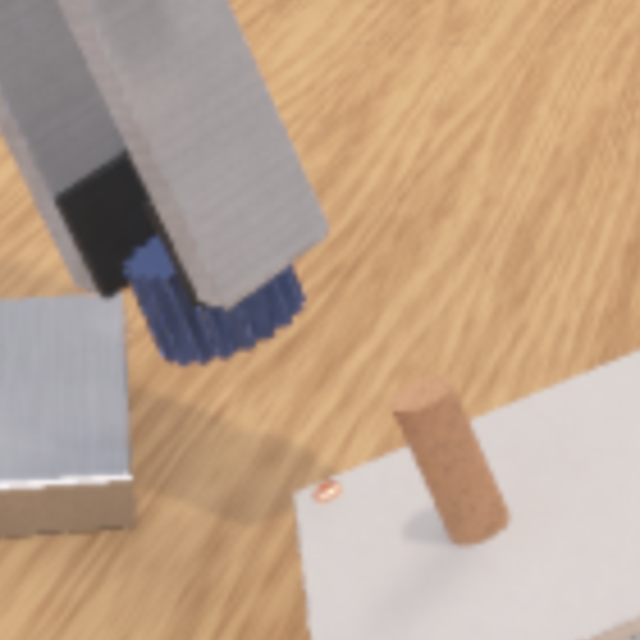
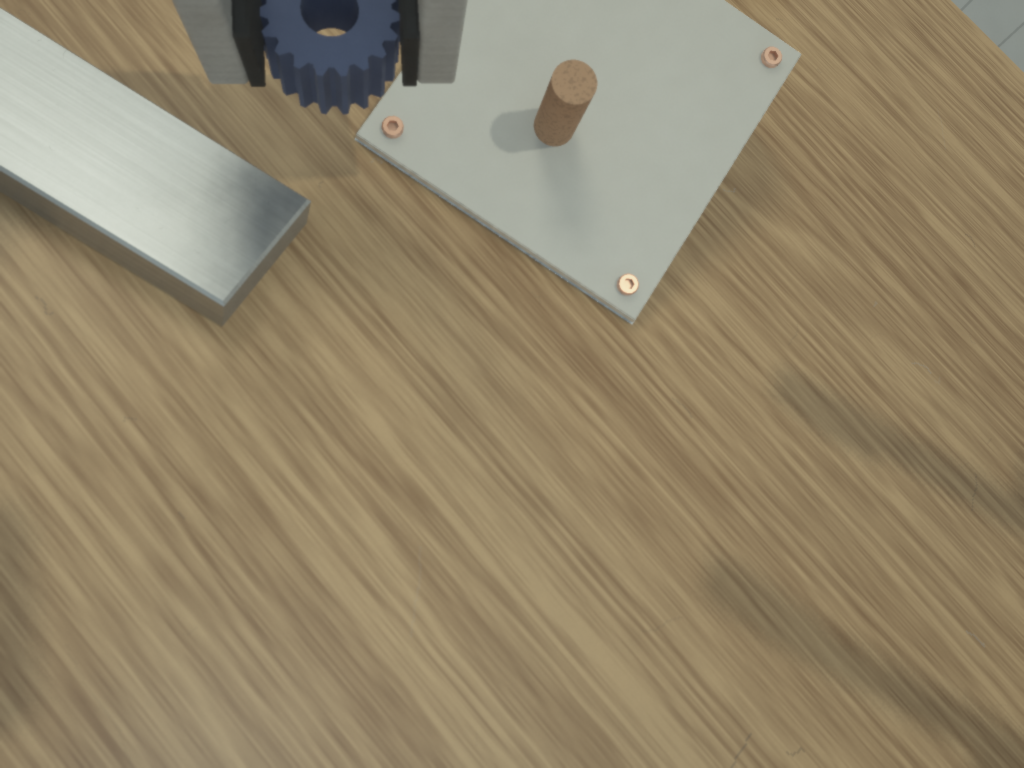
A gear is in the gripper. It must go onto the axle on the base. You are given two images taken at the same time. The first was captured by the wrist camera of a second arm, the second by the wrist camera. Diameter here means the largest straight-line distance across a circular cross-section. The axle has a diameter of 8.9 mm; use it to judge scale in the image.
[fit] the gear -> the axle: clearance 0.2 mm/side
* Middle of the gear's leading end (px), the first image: x=233, y=325
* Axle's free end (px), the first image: x=421, y=393
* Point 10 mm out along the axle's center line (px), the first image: x=392, y=329
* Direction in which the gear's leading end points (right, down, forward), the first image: [0.34, 0.87, 0.35]
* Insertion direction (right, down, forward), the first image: [0.37, 0.86, 0.34]
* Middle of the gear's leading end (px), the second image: x=332, y=53
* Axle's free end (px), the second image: x=574, y=81
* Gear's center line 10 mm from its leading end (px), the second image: x=330, y=23
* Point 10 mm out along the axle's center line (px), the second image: x=585, y=57
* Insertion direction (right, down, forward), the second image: [-0.13, 0.10, 0.99]
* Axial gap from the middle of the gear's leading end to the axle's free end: 5 mm
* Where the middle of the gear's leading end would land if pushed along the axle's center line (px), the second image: x=334, y=65
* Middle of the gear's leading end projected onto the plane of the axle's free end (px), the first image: x=246, y=353
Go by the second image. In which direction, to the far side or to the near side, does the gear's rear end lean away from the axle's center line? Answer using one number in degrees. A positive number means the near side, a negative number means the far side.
-2
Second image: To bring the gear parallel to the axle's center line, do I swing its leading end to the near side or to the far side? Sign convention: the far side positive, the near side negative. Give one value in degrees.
+2
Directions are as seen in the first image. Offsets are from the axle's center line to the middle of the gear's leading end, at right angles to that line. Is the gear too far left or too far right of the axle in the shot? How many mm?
Left, 20 mm
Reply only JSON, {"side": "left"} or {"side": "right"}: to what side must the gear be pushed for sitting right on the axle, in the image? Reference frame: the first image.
{"side": "right"}
